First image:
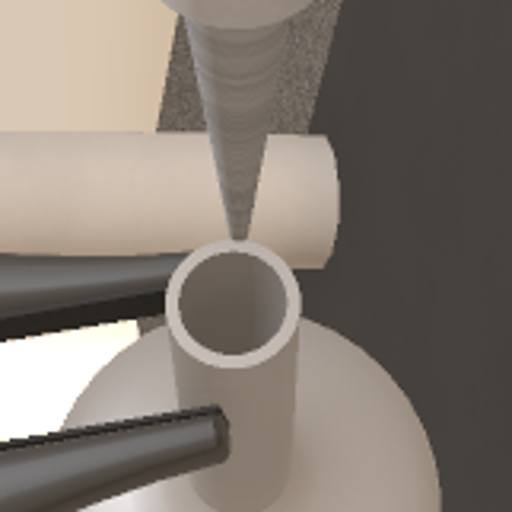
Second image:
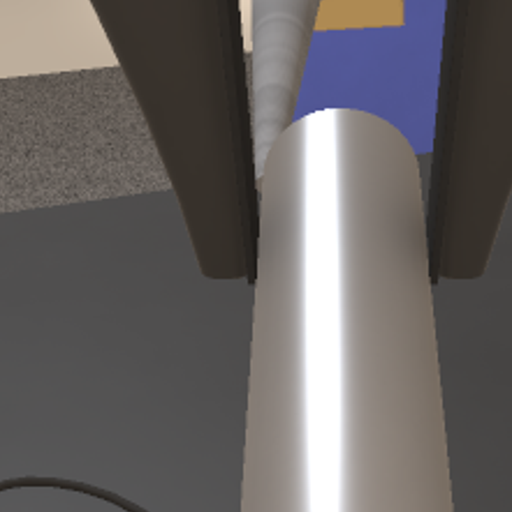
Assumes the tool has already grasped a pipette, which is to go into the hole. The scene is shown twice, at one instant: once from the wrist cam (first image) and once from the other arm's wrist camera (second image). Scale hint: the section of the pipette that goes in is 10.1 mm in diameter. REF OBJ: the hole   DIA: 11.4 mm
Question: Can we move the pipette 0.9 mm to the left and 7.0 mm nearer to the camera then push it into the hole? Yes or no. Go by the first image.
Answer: Yes. It's already straight, so go ahead.
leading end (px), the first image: (238, 233)
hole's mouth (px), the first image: (232, 302)
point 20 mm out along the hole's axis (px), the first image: (229, 216)
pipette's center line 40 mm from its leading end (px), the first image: (237, 32)
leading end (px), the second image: (266, 184)
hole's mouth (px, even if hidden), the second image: (341, 180)
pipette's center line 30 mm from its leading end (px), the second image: (281, 32)
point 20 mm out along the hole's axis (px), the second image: (339, 69)
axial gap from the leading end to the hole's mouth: 1.6 mm
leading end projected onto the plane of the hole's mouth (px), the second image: (265, 194)
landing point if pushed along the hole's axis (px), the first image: (239, 240)
